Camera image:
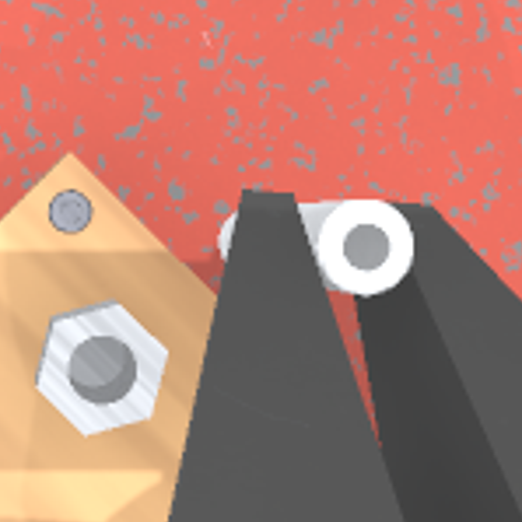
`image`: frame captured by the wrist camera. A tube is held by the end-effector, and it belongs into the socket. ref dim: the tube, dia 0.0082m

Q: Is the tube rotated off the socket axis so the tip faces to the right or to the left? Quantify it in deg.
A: 1° left
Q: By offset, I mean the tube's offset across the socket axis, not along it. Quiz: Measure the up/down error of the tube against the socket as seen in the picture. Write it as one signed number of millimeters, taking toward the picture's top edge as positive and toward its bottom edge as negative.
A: +16.1 mm
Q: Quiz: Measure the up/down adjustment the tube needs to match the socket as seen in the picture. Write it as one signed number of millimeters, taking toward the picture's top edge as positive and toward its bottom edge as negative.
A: -16.1 mm
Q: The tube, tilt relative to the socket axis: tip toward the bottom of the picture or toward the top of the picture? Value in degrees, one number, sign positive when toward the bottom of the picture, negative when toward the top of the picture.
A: +1
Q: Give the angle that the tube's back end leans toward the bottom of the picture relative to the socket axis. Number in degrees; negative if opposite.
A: -1
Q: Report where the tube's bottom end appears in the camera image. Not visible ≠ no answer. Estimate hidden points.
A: [253, 241]
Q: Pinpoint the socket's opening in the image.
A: [102, 370]
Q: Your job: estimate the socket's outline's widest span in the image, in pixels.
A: 69
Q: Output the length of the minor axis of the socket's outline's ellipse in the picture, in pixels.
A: 68
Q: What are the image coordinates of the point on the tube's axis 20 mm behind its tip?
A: [293, 243]
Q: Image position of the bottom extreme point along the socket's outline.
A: [102, 404]
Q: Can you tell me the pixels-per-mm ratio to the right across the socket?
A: 8.1
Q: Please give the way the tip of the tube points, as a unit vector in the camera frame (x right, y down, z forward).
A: [-0.02, -0.01, 1.00]
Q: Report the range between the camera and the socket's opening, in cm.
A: 16.9 cm
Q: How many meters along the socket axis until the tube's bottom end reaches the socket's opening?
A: Hard to tell from nearly end-on: about 0.0000 to 0.0100 m. A side view would help.
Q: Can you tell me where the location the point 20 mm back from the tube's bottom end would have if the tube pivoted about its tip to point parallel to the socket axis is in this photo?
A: [289, 248]
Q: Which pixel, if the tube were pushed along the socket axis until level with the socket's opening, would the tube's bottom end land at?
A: [242, 240]
